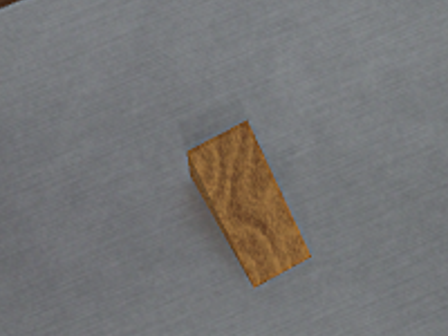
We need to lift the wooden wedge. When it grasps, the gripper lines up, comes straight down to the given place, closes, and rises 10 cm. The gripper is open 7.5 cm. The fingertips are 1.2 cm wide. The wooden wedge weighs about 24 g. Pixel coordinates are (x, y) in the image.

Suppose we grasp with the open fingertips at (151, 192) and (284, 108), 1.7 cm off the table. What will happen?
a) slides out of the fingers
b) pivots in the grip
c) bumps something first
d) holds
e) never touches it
d
